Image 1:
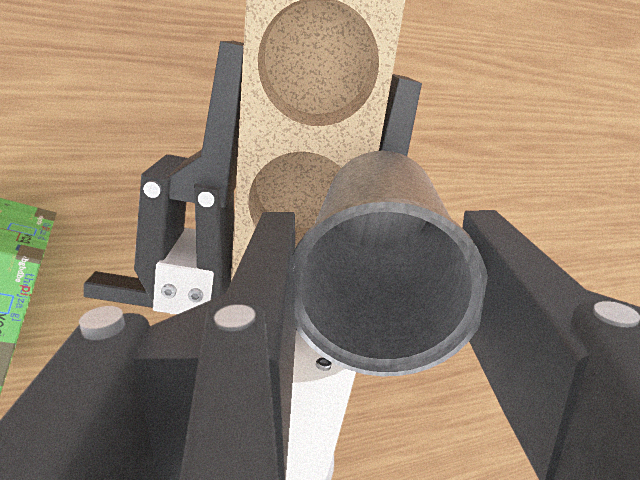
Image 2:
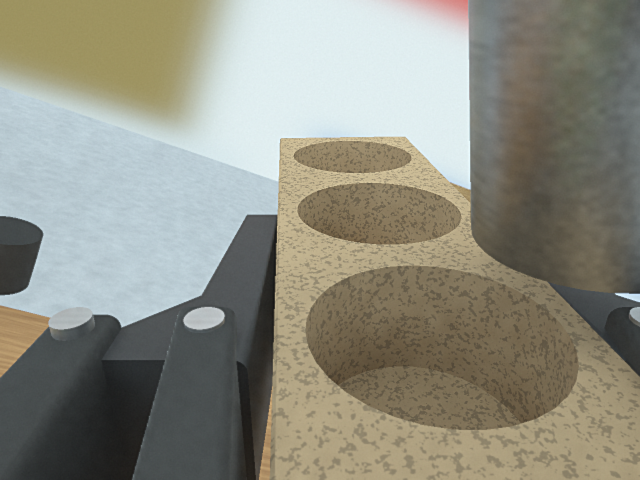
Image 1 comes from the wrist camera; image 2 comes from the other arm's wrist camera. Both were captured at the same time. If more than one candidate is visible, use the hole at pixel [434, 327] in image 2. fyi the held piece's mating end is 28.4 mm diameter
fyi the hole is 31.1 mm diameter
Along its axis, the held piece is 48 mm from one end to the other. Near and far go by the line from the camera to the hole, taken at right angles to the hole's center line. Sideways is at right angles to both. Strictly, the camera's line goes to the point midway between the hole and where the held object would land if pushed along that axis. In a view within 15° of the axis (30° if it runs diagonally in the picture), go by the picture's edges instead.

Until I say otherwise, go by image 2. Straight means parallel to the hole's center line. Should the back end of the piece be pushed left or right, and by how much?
Right, 4.9°
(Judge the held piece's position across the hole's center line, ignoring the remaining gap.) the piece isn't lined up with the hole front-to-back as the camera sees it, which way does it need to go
forward, toward the camera
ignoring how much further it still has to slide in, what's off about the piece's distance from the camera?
it's too far
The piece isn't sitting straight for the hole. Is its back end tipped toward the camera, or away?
Toward
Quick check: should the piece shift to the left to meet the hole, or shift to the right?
It should shift to the left.
